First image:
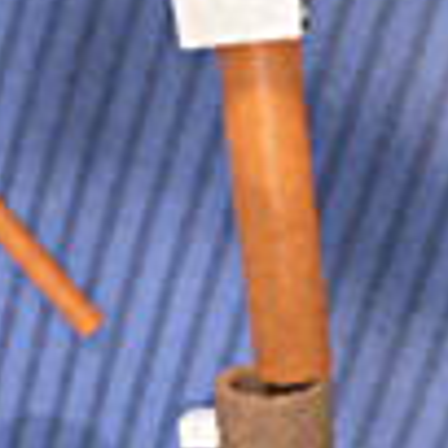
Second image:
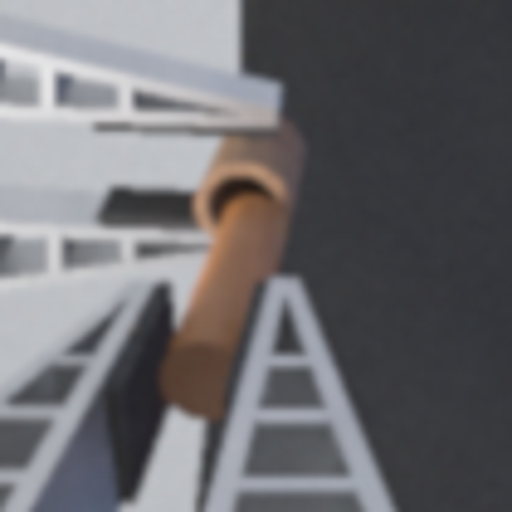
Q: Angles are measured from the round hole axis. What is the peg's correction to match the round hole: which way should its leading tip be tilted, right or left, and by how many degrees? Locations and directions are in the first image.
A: Left, 5 degrees
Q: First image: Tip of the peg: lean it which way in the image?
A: Left
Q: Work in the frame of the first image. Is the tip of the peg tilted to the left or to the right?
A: The tip is tilted to the right.
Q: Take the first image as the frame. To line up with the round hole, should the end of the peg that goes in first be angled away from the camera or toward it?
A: away
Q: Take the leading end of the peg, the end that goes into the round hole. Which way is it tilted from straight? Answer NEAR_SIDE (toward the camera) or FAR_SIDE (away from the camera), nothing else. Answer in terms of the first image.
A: NEAR_SIDE
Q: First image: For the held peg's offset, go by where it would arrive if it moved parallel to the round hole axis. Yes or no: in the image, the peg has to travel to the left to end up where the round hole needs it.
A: Yes
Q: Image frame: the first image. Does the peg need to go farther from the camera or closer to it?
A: Closer to the camera, by 2 mm.
